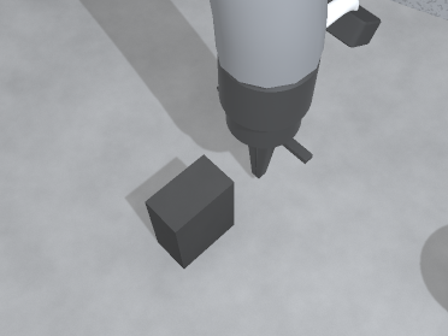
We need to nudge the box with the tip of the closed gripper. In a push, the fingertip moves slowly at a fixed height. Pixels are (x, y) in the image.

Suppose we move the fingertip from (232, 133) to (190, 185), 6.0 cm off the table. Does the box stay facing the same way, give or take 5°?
No.
